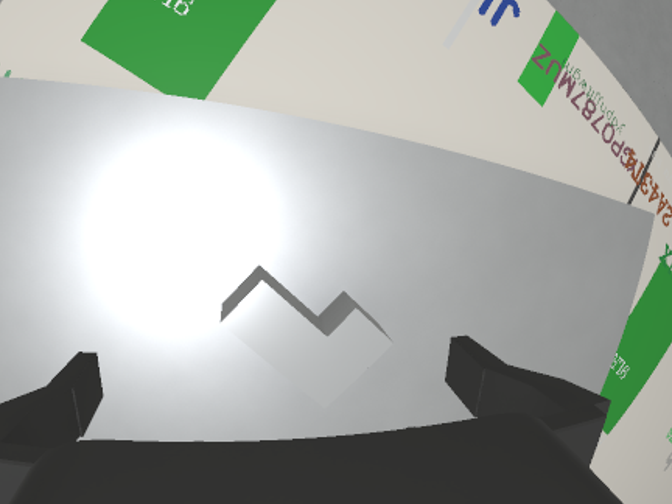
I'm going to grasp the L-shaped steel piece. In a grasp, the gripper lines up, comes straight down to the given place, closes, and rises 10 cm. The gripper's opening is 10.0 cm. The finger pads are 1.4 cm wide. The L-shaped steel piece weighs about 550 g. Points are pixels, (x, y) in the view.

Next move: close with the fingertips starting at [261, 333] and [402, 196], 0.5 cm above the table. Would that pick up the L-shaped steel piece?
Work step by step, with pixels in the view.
Way in: a finger hits the L-shaped steel piece at [273, 361].
Answer: No
